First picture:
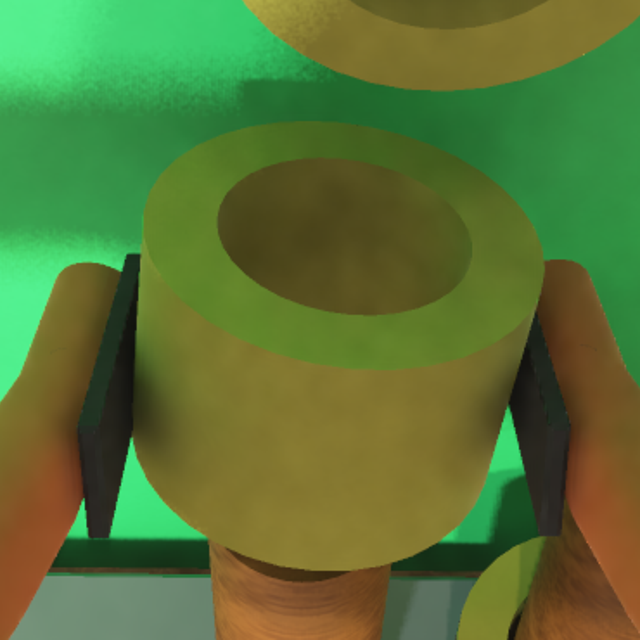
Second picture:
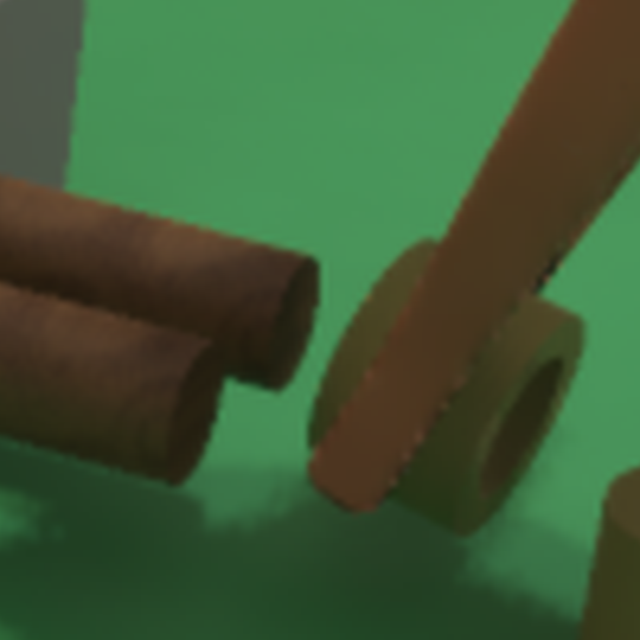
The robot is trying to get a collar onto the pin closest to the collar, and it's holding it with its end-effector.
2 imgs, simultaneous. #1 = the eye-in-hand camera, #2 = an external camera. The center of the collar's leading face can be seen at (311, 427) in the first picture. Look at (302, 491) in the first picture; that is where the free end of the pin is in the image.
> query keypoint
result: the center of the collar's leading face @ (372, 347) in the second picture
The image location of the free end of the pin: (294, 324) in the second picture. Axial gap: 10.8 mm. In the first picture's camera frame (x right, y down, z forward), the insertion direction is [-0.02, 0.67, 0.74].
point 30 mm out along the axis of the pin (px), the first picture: (309, 289)
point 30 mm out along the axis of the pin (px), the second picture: (519, 384)
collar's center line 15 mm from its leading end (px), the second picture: (475, 403)
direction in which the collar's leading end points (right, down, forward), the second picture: [-0.81, -0.47, 0.34]
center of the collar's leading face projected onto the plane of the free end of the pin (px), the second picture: (293, 326)
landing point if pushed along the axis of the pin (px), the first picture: (308, 491)
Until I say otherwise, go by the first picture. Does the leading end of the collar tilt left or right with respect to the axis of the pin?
left
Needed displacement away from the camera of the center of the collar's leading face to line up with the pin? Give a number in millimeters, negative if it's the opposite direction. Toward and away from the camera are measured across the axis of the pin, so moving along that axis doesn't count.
-0.1
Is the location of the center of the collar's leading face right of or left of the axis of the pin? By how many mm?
0.5 mm right
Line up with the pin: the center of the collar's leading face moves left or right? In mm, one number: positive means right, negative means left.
-0.5
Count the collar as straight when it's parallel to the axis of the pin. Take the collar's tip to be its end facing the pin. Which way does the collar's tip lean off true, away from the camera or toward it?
Toward
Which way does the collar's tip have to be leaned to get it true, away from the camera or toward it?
Away
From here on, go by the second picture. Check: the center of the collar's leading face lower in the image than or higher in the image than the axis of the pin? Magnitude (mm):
0.3 mm lower
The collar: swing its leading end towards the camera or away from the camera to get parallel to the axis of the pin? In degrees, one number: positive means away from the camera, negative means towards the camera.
-1
